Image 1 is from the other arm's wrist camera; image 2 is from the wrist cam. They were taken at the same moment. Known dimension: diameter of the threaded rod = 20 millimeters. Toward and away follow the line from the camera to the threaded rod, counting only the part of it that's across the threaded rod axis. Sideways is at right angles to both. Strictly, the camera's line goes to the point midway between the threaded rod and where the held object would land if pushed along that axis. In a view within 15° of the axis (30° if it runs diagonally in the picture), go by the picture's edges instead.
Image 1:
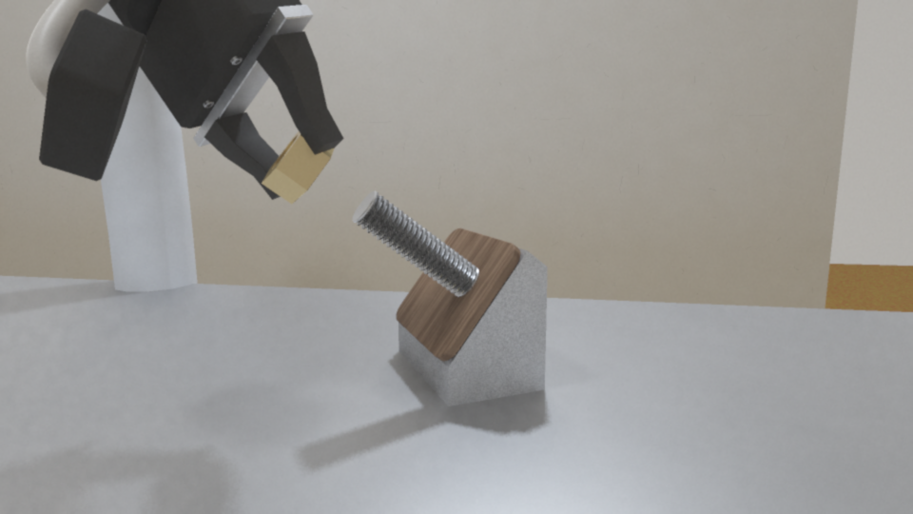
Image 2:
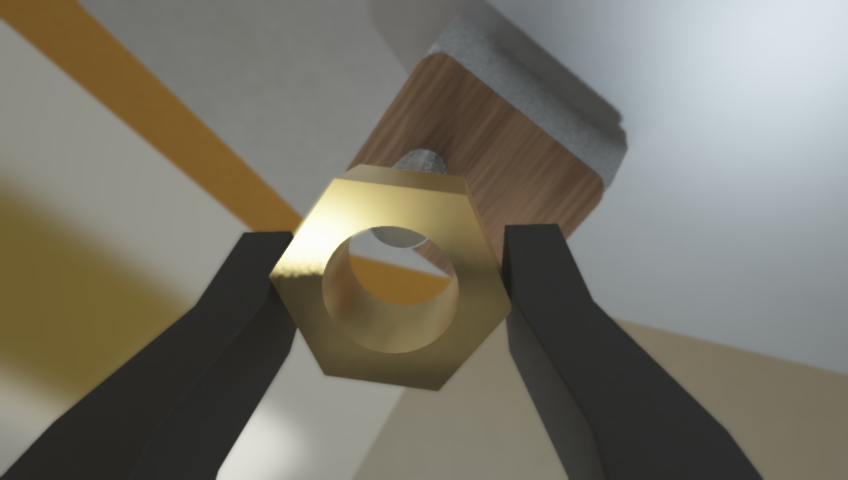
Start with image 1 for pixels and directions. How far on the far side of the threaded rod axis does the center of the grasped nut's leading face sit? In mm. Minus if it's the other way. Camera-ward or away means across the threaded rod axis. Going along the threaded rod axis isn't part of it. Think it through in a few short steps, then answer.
Image 1: leading end at [314, 173], threaded rod at [363, 205]
Image 2: leading end at [403, 255], threaded rod at [400, 213]
Let g be the gap along the axis, d the offset away from image 1's camera, and s the offset downward in image 1
s ≈ 1.5 mm
In image 1 it looks 28.1 mm out along the axis: 0.98 g + 0.22 d = 28.1
In image 2 it looks 4.1 mm across the axis (right is positive): 0.98 d + 0.21 s = 4.1
Solving: g = 27.8 mm, d = 3.9 mm
So: 3.9
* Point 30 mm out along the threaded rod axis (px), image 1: [313, 169]
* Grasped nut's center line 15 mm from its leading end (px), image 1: [288, 154]
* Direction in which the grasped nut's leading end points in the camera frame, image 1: [0.74, 0.55, 0.39]
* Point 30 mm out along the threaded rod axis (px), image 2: [380, 251]
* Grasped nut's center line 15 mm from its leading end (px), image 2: [391, 287]
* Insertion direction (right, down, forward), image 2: [0.07, -0.29, 0.95]
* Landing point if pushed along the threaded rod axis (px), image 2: [416, 219]
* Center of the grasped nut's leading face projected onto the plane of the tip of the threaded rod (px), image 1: [360, 207]
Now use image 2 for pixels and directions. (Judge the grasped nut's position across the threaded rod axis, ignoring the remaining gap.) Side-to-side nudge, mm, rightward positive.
-4.1 mm
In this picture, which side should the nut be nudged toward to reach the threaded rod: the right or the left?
It should be nudged toward the left.
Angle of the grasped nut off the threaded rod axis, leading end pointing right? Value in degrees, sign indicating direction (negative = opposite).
0
